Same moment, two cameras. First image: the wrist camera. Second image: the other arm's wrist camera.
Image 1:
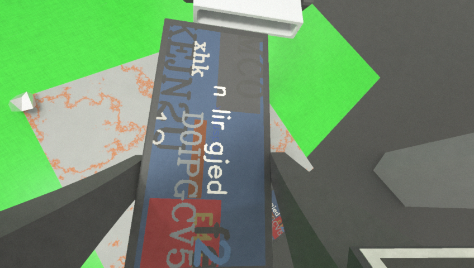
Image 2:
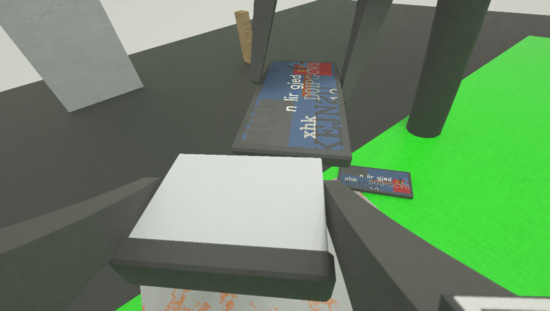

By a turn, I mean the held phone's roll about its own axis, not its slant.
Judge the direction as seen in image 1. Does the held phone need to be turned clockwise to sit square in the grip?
No

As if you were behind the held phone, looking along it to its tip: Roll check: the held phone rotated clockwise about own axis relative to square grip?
Yes

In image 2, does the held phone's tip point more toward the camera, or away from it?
Toward
